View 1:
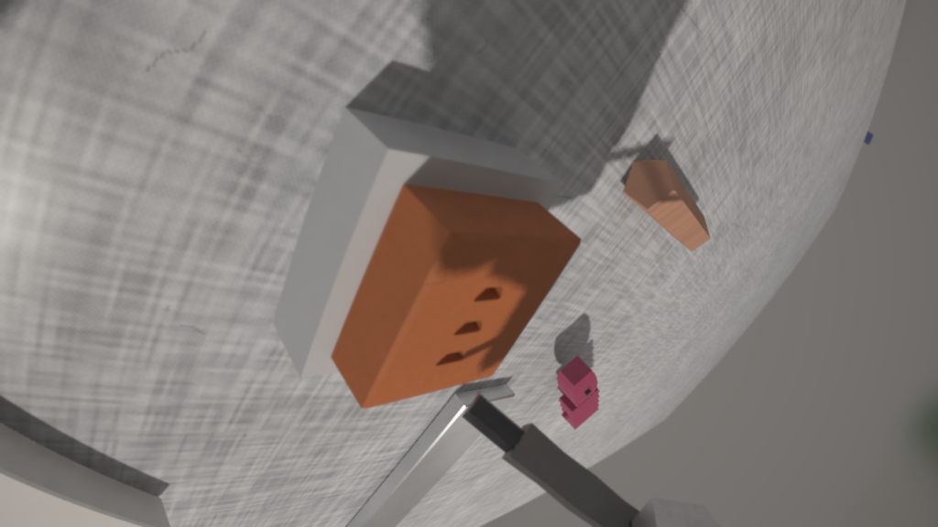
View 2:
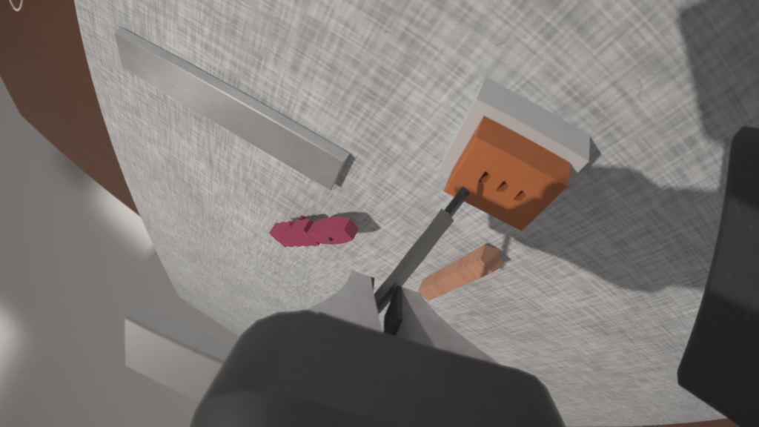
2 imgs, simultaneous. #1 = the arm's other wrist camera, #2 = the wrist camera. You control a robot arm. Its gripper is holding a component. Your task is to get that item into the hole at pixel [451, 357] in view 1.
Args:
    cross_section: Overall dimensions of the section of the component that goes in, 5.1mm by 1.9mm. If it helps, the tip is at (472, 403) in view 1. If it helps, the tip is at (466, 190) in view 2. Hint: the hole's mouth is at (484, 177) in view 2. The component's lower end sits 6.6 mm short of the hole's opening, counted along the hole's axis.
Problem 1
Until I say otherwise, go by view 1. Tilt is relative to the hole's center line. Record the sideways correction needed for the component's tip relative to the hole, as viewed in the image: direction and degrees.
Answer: Right, 10°

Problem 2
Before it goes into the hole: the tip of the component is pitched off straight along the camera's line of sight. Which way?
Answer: Toward the lens

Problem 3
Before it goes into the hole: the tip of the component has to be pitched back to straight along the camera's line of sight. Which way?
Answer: Away from the lens

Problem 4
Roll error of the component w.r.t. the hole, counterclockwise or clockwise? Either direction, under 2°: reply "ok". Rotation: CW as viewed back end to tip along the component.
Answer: counterclockwise

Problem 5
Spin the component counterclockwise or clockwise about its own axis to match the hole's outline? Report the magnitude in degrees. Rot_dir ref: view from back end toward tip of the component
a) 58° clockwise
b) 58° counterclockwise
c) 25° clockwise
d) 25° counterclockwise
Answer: c

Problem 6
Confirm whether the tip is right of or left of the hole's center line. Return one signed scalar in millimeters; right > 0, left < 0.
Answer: -1.9

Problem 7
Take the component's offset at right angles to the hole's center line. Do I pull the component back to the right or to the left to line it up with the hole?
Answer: right

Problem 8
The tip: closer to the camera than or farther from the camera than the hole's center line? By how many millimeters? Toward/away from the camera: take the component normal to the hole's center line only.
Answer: farther, 3.7 mm

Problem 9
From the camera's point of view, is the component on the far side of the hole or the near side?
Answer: The far side
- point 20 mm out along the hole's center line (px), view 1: (533, 458)
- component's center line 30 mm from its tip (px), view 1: (603, 509)
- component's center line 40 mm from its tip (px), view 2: (385, 294)
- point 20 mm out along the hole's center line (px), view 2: (468, 227)
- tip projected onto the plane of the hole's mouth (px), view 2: (472, 175)
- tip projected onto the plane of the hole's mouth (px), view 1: (448, 372)

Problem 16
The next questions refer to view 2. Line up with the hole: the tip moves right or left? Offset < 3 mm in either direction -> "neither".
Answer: right

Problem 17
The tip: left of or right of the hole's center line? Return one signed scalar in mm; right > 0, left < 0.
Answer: -4.1
